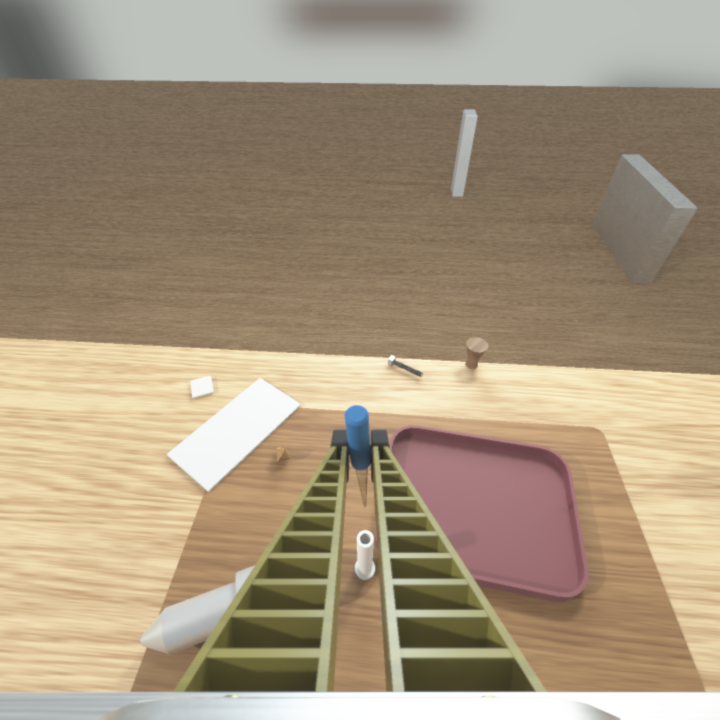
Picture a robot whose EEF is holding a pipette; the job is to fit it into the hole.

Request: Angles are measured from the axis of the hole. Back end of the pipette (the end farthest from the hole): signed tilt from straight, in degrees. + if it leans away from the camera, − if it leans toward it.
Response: -5°

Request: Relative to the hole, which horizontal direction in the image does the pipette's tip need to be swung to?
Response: Left
